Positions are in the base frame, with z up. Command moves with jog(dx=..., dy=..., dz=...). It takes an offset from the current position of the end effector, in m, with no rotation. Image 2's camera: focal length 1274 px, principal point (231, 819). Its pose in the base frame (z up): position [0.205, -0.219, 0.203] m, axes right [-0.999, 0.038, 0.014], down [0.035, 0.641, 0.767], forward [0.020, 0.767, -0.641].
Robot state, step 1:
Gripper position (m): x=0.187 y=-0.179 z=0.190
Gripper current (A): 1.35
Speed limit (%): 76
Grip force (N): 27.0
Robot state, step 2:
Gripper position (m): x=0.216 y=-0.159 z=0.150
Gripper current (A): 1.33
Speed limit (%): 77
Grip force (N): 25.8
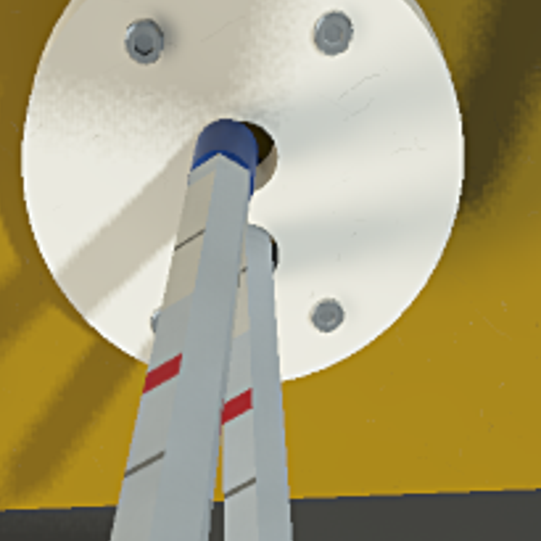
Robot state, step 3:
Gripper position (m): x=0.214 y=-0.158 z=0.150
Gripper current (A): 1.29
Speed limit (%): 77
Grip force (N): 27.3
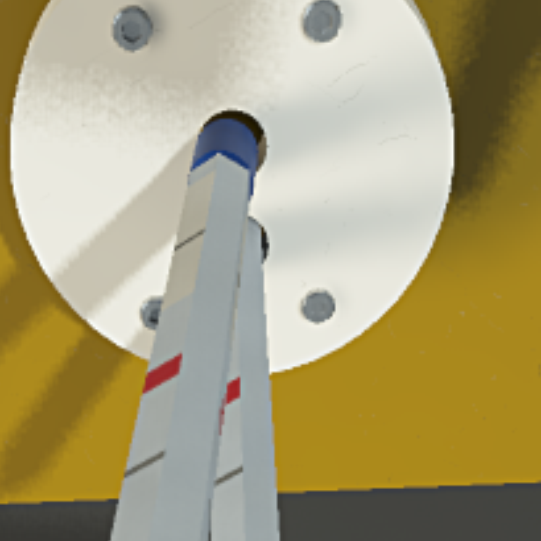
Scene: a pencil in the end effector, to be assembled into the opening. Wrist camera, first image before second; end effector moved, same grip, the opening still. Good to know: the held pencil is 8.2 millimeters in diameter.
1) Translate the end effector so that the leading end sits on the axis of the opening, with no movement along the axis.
jog(dx=-0.001, dy=0.000, dz=0.000)
